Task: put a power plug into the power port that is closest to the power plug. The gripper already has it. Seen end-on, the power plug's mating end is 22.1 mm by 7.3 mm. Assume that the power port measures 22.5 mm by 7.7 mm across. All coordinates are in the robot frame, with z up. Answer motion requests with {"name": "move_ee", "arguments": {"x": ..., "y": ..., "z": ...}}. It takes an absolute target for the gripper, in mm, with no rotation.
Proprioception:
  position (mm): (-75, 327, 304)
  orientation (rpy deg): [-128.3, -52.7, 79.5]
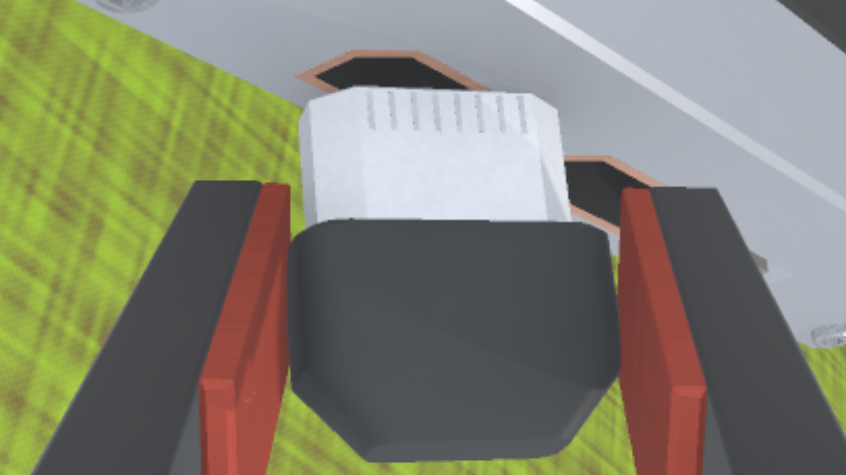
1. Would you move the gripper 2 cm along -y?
{"name": "move_ee", "arguments": {"x": -75, "y": 307, "z": 304}}
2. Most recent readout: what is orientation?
[-128.3, -52.7, 79.5]
